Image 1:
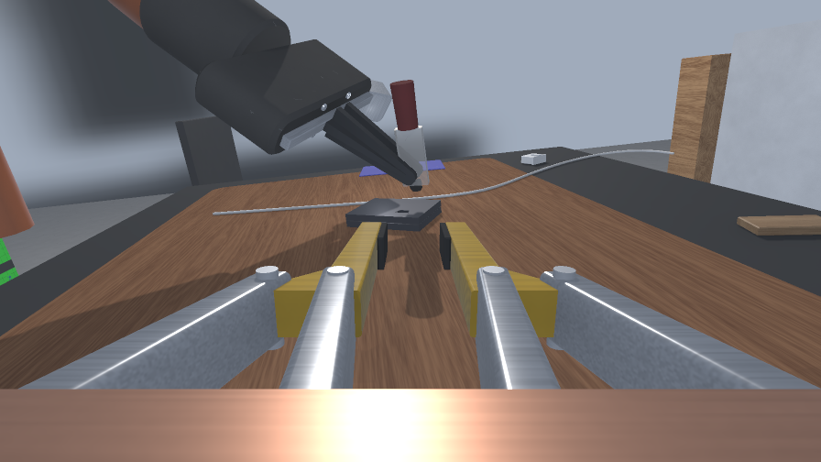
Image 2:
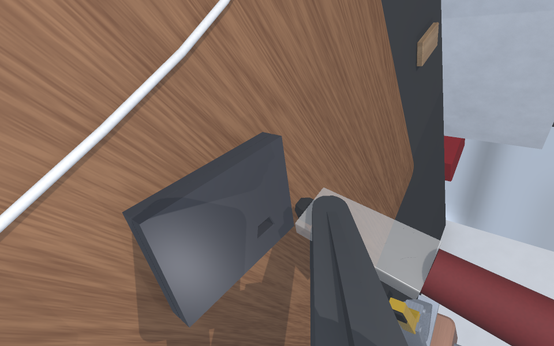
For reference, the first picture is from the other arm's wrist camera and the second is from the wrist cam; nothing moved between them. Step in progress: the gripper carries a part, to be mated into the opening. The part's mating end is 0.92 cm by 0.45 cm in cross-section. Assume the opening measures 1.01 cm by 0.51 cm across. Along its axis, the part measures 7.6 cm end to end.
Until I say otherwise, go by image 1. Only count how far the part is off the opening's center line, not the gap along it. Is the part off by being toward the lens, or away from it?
Away from the lens, 7 mm.
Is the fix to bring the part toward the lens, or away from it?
Toward the lens, 7 mm.
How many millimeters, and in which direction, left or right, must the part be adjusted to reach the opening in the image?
12 mm, left
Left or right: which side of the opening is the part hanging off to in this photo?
right
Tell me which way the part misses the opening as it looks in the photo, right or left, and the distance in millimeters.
Right, 12 millimeters
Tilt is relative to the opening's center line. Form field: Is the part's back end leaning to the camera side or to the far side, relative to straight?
The back end leans 10° to the camera side.
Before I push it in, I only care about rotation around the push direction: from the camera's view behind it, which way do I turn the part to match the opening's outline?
Clockwise
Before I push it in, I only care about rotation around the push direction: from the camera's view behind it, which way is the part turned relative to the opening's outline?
Counterclockwise
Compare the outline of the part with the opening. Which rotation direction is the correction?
Clockwise
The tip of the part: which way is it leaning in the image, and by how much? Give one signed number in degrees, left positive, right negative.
-3°
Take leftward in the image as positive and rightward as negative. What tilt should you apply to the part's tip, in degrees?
3°
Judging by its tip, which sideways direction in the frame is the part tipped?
Right
